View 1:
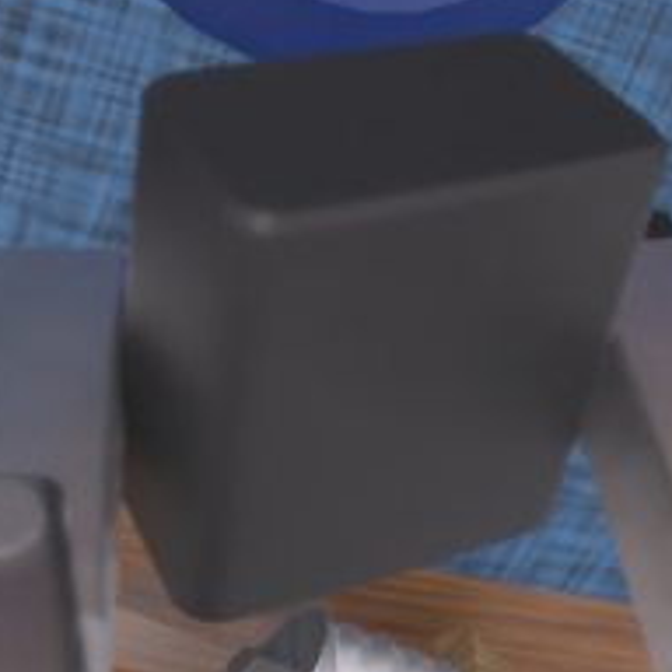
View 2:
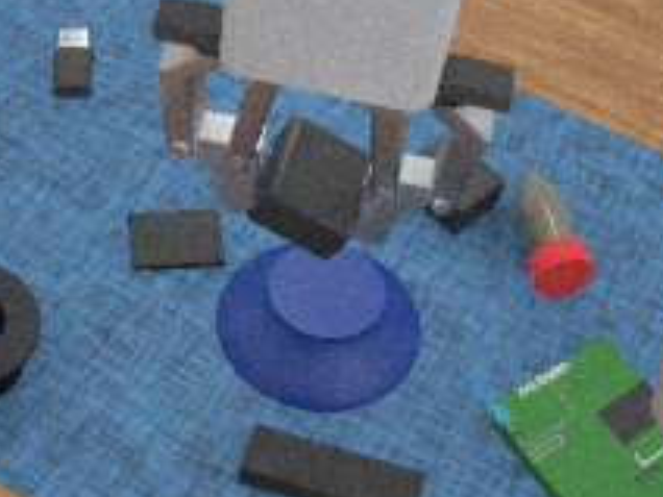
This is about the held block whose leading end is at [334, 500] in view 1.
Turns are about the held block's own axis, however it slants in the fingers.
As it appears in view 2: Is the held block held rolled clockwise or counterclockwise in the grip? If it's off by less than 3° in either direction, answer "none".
Clockwise
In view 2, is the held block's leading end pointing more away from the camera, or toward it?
Toward
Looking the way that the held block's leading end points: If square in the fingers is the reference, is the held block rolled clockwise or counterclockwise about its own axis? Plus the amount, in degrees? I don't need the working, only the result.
21° counterclockwise
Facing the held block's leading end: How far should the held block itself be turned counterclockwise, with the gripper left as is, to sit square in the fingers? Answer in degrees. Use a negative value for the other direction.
+21
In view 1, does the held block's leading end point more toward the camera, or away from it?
Away
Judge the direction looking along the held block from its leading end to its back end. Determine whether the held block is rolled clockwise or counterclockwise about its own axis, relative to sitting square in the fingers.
Clockwise
